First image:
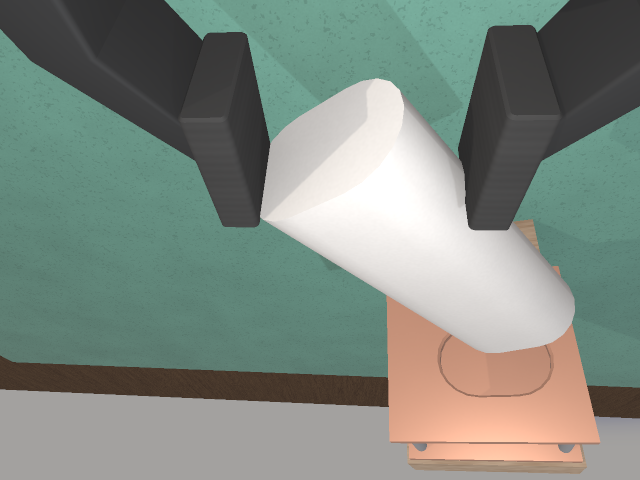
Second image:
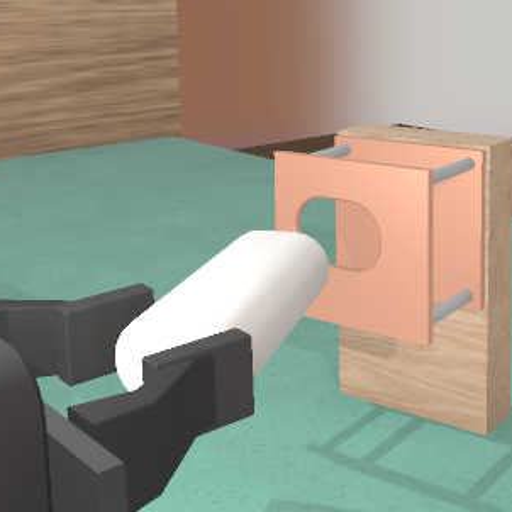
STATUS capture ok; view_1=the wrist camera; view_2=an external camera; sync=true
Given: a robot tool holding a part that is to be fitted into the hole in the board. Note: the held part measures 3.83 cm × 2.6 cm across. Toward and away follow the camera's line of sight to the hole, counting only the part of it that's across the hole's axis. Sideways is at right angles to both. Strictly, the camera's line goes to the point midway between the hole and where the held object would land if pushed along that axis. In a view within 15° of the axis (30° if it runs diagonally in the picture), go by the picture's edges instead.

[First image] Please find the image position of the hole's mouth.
(493, 357)
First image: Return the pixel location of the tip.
(511, 311)
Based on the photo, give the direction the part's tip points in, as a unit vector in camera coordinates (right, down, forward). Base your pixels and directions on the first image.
[0.64, 0.41, 0.65]
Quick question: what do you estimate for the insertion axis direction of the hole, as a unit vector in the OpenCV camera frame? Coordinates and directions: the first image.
[0.32, 0.51, 0.80]
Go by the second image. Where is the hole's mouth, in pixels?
(335, 234)
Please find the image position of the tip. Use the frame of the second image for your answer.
(278, 265)
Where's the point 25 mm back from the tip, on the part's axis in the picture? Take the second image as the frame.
(258, 285)
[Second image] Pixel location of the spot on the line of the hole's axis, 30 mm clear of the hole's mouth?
(289, 253)
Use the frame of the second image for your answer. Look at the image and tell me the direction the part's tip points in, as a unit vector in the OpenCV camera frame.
[0.27, -0.11, 0.96]
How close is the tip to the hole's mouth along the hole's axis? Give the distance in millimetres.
27.1 mm
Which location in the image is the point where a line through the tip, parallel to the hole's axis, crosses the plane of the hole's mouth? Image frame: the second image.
(320, 248)
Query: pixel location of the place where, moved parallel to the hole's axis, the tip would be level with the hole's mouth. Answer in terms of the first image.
(511, 339)
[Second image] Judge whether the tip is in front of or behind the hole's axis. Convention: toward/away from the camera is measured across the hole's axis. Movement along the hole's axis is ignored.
behind
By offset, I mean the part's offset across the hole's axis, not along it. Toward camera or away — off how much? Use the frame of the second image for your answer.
9.5 mm away from the camera.
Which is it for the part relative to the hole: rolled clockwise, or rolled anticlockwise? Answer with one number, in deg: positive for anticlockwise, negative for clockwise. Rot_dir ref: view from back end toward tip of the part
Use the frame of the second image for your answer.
0
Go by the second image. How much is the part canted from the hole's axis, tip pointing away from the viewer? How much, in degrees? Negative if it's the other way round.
+20
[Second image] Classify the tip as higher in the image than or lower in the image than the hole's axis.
lower
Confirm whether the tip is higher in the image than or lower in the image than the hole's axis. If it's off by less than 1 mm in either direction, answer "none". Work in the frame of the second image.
lower
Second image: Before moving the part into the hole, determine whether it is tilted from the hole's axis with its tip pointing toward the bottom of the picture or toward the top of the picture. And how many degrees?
8° up
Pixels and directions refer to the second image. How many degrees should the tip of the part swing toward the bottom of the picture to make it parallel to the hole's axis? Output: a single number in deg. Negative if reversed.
+8
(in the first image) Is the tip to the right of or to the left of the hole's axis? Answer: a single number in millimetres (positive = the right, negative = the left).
+6.5
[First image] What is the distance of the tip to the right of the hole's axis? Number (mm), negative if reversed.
+6.5
